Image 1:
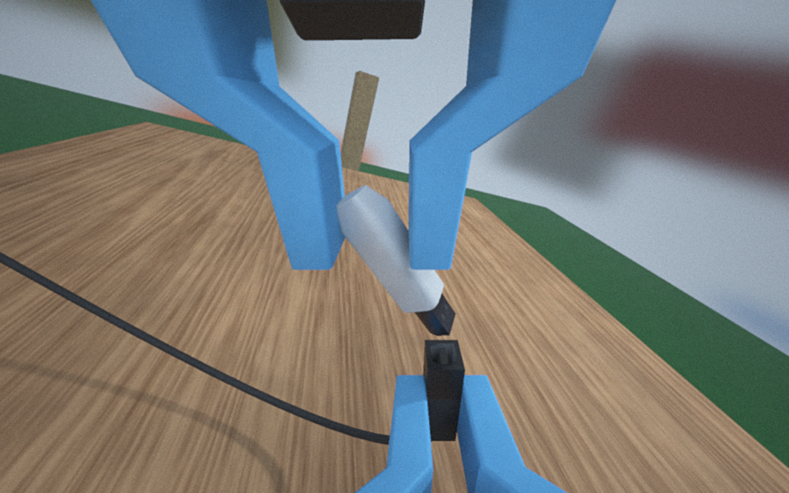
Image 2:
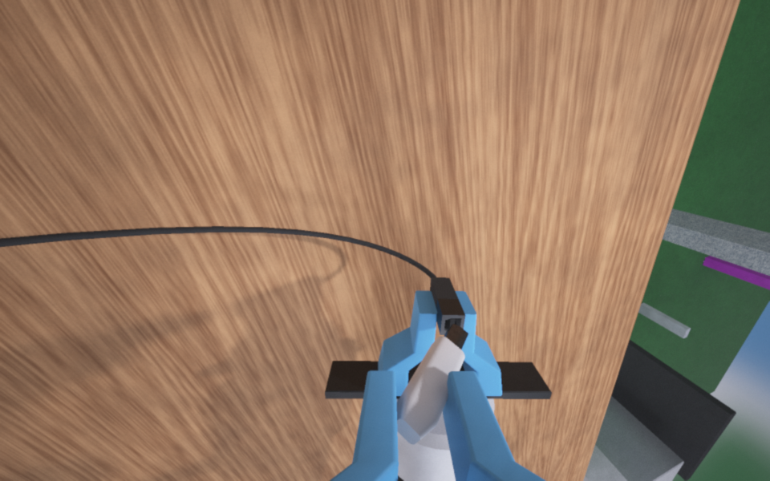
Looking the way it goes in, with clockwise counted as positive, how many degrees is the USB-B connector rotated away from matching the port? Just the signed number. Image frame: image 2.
+25
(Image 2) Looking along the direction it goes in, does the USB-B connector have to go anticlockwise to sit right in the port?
Yes
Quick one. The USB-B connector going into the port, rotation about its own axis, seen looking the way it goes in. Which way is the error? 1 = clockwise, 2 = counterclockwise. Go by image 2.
1
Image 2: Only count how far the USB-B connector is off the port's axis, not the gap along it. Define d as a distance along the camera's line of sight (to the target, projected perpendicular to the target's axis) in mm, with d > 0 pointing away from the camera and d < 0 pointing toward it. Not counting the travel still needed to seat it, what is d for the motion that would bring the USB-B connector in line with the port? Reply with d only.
3
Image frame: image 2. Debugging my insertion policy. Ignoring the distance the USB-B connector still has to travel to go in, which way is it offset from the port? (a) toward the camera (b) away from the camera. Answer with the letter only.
a
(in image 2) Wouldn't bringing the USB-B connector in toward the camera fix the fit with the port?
No
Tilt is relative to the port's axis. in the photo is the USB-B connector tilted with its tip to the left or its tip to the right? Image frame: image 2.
right
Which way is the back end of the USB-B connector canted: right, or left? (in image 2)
It's canted left.
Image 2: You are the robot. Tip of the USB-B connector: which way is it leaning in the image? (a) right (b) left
a
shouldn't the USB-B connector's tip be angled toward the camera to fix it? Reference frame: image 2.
yes
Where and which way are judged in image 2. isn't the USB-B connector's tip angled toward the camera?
no
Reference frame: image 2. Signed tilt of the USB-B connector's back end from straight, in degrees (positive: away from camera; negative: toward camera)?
-12°
